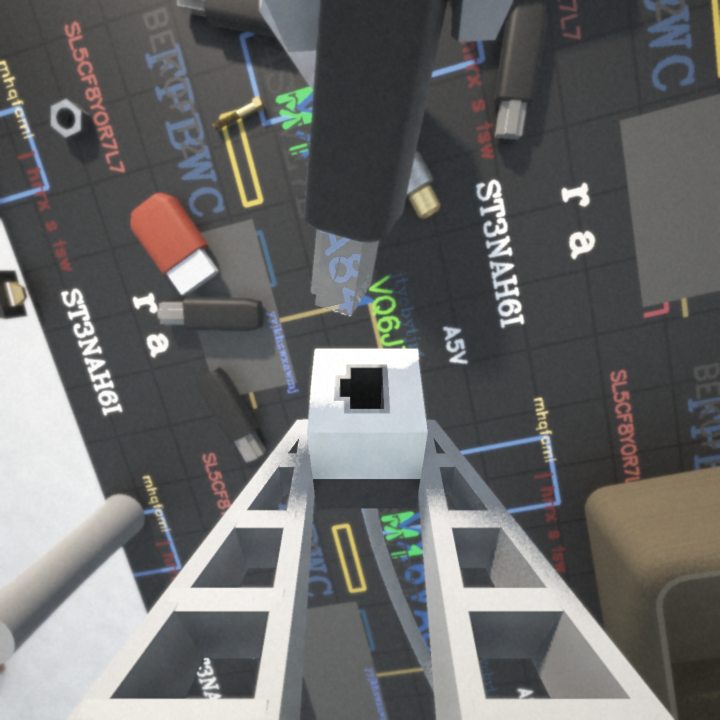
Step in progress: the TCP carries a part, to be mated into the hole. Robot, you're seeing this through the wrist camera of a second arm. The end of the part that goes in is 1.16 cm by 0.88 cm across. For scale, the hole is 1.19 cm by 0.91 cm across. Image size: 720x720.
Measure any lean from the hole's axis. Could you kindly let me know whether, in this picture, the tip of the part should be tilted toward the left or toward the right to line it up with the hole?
The tip should be tilted toward the right.

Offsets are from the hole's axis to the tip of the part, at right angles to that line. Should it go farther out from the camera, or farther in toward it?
Farther in toward the camera, 2.9 mm.

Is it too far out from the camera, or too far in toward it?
Too far out from the camera, 2.9 mm.

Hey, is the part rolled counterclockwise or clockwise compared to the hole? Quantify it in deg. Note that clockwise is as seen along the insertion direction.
18° clockwise

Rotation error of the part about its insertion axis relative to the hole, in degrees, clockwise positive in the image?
+18

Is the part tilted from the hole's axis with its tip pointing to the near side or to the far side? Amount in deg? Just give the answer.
4° to the near side

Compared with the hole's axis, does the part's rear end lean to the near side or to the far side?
Far side

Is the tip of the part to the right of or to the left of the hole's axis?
Left
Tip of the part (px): [344, 295]
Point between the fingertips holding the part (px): [390, 42]
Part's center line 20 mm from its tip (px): [360, 185]
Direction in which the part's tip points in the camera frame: [-0.15, 0.75, 0.64]
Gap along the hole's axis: 21.2 mm
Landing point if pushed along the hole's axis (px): [346, 377]
